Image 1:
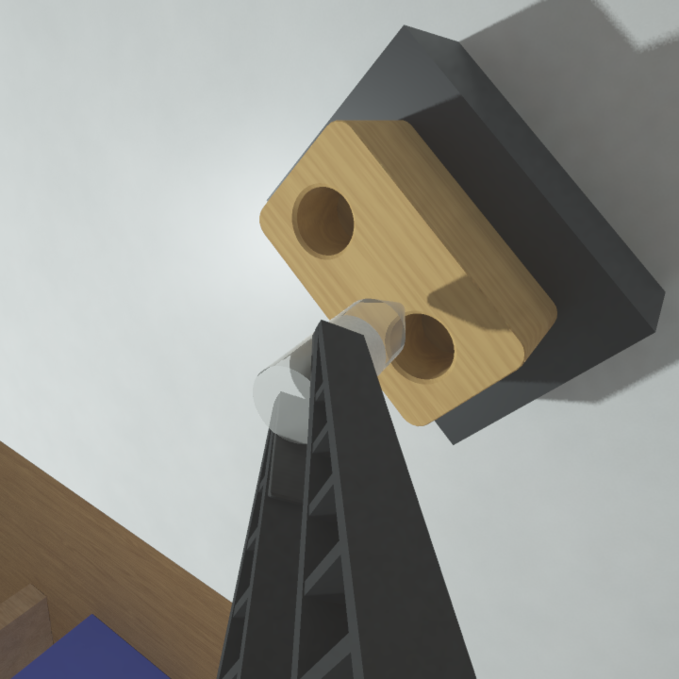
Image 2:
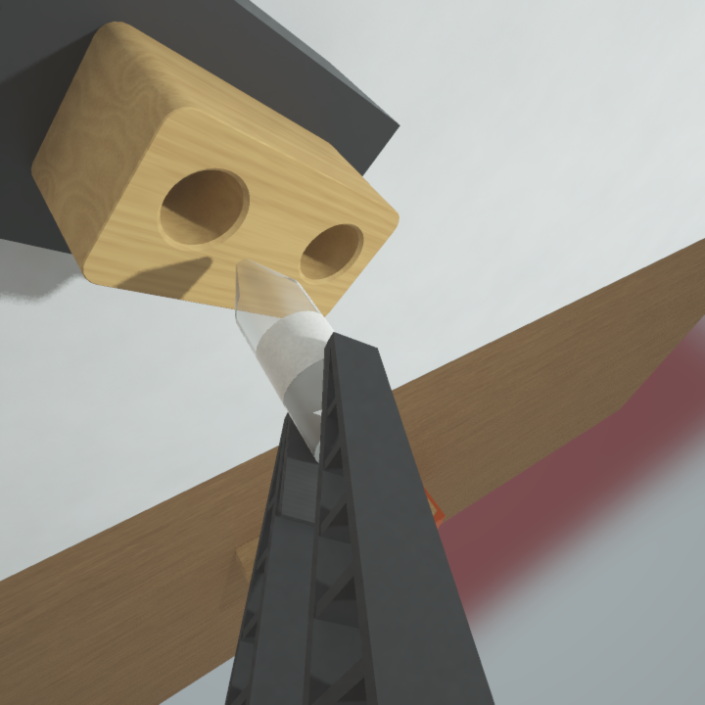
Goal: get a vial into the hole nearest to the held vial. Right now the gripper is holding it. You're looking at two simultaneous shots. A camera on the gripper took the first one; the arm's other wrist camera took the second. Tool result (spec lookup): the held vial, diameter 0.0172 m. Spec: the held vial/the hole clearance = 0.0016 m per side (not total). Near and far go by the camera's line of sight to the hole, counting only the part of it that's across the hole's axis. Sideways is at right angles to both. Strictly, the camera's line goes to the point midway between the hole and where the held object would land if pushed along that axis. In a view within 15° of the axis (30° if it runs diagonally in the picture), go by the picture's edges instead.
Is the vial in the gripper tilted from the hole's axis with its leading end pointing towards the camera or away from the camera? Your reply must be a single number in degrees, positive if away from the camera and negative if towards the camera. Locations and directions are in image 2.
5
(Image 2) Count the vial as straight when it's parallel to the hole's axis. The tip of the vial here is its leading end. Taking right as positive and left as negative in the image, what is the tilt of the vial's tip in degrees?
2°
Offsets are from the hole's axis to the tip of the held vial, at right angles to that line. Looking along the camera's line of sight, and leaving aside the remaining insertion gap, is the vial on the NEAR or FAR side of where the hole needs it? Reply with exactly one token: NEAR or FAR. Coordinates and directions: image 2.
FAR
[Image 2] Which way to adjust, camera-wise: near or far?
Near.
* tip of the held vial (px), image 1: (397,309)
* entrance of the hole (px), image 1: (419,348)
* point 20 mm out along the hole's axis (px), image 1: (387,373)
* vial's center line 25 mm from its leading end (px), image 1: (356,346)
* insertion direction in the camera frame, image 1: [0.52, -0.31, 0.80]
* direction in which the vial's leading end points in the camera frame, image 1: [0.47, -0.38, 0.79]
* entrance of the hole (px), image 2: (205,211)
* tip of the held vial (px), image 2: (244,266)
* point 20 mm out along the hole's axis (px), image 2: (245,267)
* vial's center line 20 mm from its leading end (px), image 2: (278,319)
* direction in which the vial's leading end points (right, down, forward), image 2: [-0.50, -0.68, 0.54]
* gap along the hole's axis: 8 mm
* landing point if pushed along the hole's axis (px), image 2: (229,246)
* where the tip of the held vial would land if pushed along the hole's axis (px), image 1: (409,302)
